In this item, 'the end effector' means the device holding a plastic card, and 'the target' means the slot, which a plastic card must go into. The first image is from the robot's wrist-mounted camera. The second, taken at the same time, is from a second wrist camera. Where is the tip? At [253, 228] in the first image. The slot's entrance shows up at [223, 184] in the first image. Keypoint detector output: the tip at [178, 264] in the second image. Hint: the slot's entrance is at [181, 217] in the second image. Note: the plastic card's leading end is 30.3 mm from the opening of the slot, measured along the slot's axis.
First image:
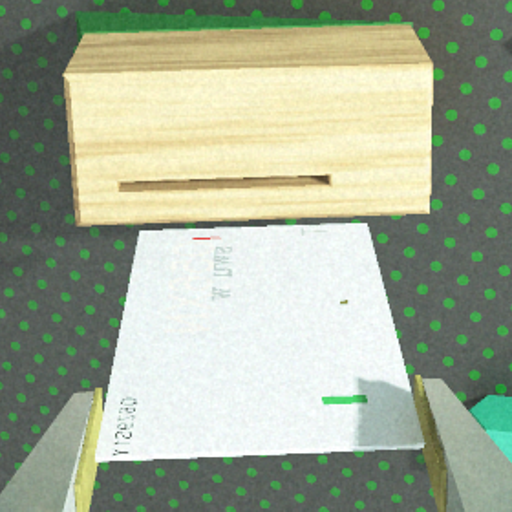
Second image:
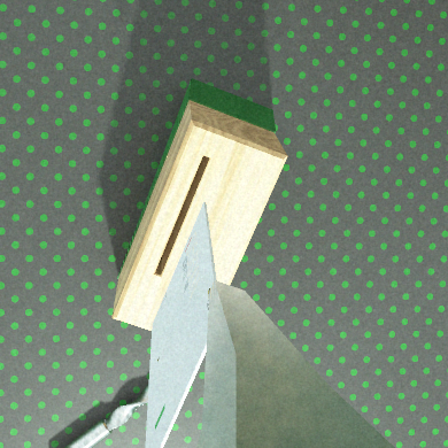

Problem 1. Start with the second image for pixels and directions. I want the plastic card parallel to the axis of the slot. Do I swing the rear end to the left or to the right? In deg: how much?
0 deg
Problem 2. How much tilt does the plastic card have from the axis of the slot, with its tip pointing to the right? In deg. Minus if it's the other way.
0
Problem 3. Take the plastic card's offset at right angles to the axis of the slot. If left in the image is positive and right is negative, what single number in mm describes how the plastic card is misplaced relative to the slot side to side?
+2 mm
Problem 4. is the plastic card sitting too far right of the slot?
no
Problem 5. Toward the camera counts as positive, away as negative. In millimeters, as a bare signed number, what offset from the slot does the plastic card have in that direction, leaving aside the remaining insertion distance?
-7
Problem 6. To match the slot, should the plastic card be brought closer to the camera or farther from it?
Closer
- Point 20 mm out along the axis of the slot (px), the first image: [222, 216]
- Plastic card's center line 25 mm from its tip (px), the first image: [255, 277]
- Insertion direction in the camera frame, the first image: [-0.04, -0.29, 0.96]
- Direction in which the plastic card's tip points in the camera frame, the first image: [-0.04, -0.29, 0.96]
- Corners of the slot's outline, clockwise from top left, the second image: [203, 155], [210, 158], [161, 275], [154, 273]
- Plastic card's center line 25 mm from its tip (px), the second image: [179, 295]
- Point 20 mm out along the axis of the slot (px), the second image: [182, 235]
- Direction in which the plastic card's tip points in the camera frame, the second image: [-0.04, -0.29, 0.96]
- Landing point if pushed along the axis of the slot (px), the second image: [177, 234]
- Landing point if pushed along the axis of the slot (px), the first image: [252, 179]
